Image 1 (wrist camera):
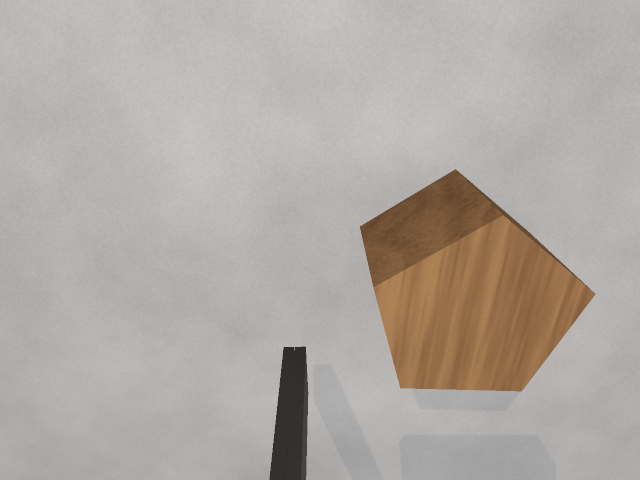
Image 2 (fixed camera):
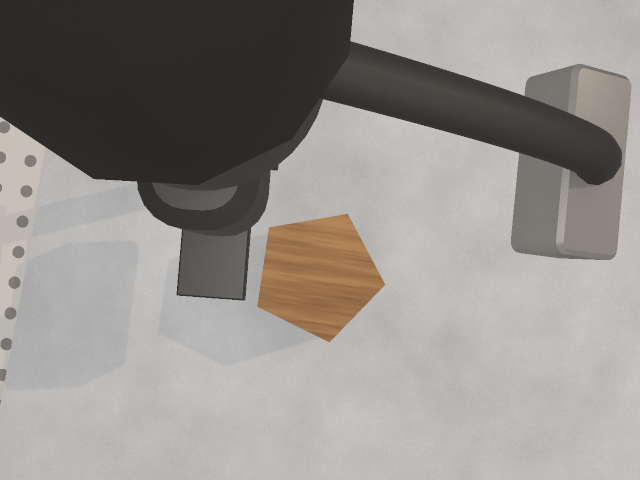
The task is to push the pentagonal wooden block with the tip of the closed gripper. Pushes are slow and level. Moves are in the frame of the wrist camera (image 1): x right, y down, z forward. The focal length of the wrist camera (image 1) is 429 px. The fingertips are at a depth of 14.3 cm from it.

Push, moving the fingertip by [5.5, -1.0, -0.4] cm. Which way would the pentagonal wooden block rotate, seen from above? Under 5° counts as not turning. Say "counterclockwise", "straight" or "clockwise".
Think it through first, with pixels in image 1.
The push goes from [296, 368] to [467, 342].
In image 1, it goes mostly right.
The center of mass is at [456, 282].
The push's line passes below the center of mass.
Pushing right, below the center of mass, turns it counterclockwise.
Answer: counterclockwise

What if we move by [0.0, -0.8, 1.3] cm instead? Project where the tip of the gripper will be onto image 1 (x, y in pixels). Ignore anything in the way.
[297, 335]
